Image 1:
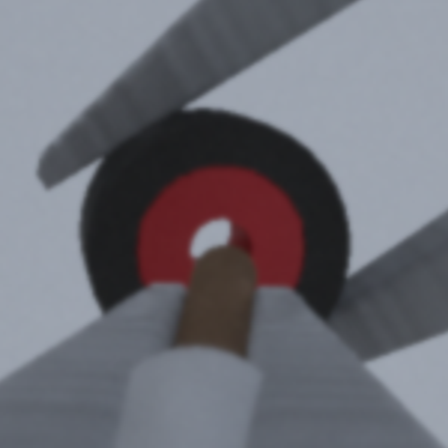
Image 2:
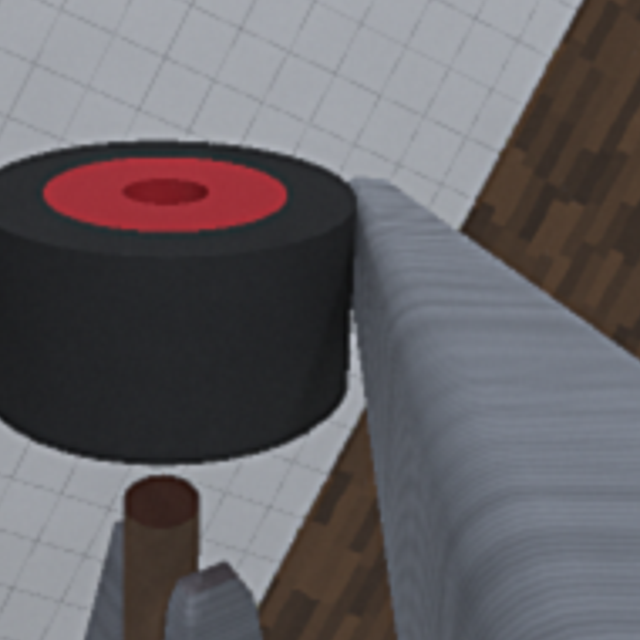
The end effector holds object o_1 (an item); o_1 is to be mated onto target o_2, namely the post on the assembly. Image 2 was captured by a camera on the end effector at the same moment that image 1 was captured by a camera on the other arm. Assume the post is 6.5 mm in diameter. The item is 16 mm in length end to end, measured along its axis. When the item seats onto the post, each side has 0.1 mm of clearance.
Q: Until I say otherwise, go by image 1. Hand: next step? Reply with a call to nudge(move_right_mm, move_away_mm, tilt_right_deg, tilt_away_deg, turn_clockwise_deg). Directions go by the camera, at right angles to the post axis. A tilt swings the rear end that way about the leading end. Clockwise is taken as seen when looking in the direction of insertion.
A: nudge(0.8, -0.6, 10, -8, 0)
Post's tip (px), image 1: (224, 276)
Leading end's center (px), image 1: (222, 250)
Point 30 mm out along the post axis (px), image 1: (237, 206)
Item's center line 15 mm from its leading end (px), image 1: (203, 230)
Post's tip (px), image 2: (161, 500)
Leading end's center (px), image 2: (163, 382)
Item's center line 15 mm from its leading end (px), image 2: (165, 202)
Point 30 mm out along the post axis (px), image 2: (166, 185)
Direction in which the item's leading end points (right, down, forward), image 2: [-0.02, 0.97, 0.24]
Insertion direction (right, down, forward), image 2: [-0.03, 0.89, 0.46]
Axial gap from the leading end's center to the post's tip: 11.3 mm
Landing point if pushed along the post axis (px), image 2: (161, 492)
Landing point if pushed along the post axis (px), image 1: (216, 280)

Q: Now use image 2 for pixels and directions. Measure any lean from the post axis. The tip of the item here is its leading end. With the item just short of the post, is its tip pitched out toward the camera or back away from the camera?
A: Out toward the camera

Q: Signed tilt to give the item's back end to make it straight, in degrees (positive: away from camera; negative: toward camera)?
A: -13.1°
